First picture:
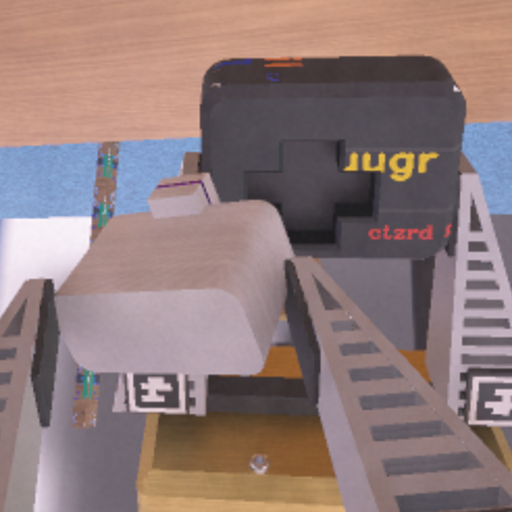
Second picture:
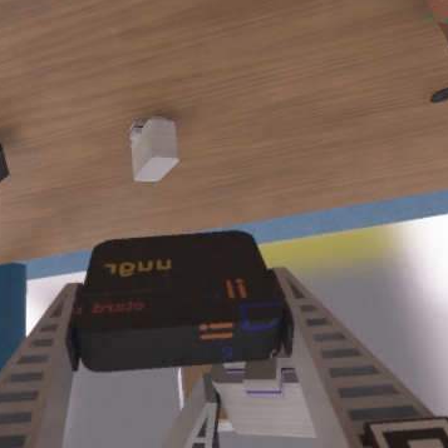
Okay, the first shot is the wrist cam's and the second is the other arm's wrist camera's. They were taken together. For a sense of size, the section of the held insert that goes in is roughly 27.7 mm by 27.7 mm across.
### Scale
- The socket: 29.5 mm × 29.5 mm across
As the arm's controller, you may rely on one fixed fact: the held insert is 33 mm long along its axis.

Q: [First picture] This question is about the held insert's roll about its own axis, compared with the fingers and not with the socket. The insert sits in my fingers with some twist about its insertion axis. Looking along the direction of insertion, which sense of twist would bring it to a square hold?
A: Clockwise
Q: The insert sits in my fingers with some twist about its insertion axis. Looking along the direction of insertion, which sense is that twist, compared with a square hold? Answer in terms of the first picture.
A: Counterclockwise
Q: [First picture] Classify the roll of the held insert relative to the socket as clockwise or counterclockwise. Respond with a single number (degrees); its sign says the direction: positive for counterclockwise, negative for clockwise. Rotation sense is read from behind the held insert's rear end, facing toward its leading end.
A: 19
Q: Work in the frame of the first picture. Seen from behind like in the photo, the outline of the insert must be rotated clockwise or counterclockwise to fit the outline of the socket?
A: clockwise
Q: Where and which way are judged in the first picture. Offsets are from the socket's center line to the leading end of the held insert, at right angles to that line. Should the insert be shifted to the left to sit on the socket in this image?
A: No
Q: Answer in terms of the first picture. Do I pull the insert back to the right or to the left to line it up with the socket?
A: right
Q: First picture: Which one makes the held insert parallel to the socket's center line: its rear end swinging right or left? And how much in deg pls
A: Right, 16°
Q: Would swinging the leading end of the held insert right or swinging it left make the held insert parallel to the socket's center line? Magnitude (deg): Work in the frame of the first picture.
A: Left, 16°
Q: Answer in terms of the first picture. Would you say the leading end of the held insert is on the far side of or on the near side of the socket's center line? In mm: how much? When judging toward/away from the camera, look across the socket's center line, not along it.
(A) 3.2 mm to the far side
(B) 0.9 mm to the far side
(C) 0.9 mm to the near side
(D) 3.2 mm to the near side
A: D
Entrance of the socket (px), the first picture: (310, 197)
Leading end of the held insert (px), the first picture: (207, 226)
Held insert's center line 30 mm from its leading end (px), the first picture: (155, 323)
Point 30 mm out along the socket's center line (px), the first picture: (325, 289)
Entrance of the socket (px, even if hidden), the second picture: (191, 322)
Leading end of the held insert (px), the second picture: (262, 345)
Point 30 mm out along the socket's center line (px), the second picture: (196, 392)
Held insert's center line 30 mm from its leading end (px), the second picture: (285, 406)
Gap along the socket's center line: 13.9 mm
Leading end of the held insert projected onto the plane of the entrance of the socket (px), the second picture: (262, 311)
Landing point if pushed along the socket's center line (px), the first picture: (209, 188)
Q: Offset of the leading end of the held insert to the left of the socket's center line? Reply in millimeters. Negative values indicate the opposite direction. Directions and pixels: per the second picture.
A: -23.1
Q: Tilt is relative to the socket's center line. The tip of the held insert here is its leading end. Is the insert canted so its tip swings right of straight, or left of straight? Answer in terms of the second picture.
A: Left
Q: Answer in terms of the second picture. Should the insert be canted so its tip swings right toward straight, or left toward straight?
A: Right
